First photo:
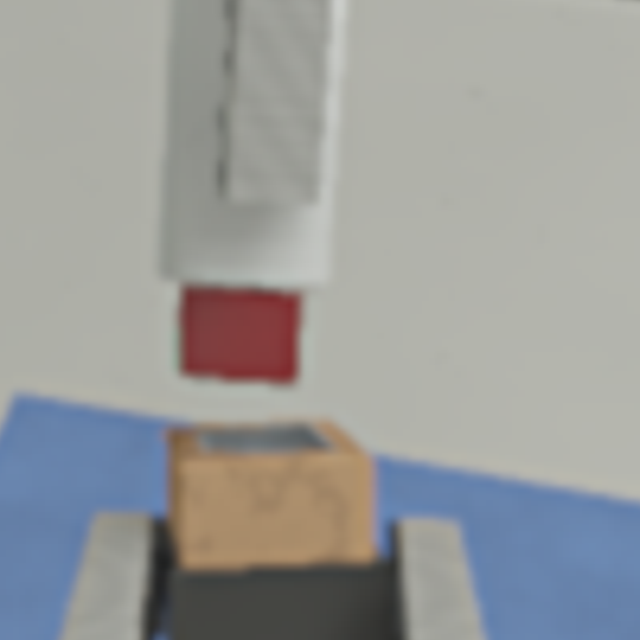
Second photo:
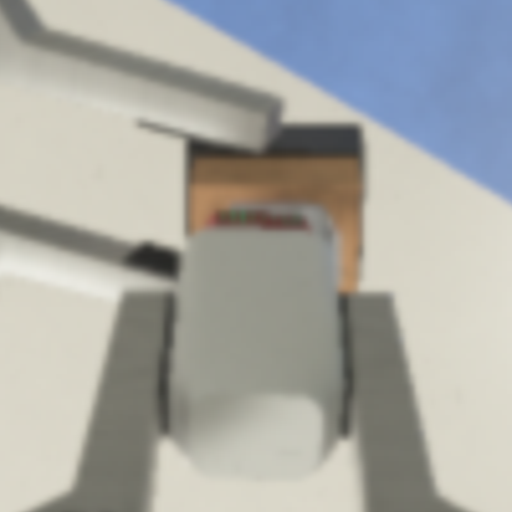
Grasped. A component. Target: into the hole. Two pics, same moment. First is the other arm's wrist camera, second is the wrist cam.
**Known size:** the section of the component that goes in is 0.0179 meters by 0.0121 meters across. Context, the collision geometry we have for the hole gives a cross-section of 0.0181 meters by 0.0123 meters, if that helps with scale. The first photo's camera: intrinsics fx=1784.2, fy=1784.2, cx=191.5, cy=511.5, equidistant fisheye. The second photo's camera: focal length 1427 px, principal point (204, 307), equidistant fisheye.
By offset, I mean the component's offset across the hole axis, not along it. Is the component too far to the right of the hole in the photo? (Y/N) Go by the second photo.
N

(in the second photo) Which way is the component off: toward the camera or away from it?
Toward the camera, 3.4 mm.

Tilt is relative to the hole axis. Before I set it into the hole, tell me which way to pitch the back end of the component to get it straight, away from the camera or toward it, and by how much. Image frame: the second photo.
Toward the camera by 5°

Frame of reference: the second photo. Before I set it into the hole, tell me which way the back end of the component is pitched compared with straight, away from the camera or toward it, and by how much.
Away from the camera by 5°
